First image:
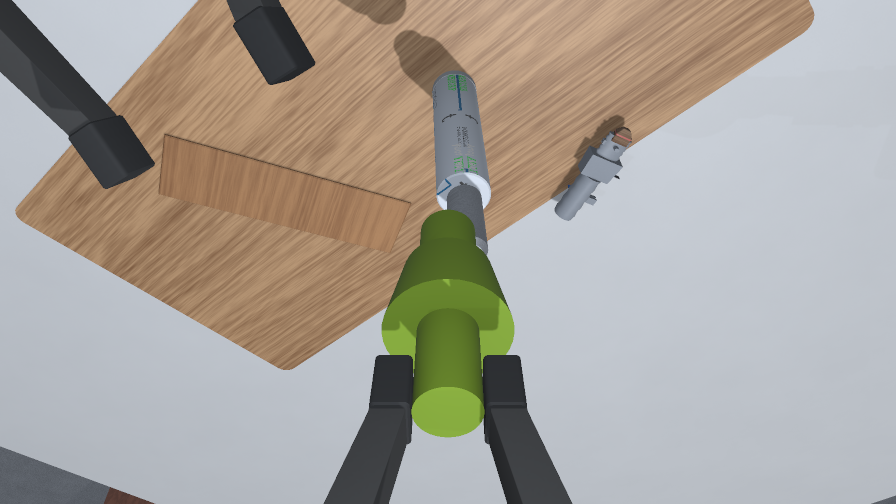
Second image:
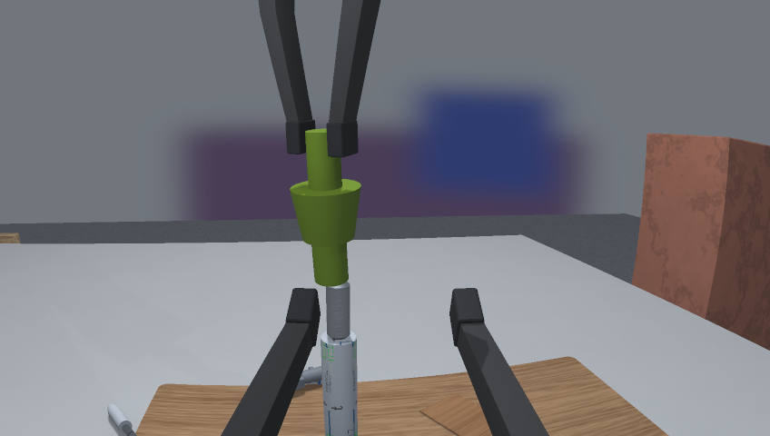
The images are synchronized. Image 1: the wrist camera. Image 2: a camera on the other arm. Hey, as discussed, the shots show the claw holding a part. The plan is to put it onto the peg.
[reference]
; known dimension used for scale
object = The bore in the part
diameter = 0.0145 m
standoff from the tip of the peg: 7.0 mm
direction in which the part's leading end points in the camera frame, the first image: [0.00, -0.55, 0.83]
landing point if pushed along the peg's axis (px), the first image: [447, 219]
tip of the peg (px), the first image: [469, 254]
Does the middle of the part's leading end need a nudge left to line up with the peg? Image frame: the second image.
no
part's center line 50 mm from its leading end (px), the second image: [325, 187]
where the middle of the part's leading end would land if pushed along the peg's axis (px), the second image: [331, 291]
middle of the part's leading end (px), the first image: [447, 232]
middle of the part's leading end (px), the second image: [331, 279]
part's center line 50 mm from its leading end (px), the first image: [447, 331]
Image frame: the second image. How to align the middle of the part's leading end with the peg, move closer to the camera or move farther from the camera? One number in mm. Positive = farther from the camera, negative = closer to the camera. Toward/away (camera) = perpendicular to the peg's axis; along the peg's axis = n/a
17.7
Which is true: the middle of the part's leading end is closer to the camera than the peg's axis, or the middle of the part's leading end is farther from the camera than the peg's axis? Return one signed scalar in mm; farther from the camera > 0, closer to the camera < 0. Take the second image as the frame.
-17.7
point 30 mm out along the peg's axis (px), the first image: [475, 316]
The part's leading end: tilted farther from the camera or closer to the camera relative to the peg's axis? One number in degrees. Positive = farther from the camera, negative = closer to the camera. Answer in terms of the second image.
7.7
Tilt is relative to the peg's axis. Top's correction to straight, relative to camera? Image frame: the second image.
7.7° away from the camera.
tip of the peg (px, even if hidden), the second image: [337, 281]
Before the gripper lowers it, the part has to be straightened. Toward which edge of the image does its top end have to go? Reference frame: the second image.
Right
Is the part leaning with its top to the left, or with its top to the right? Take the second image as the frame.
Top to the left
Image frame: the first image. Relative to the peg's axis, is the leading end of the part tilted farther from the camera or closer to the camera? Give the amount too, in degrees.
farther, 8.2°
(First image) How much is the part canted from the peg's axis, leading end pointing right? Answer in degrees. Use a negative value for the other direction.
1.5
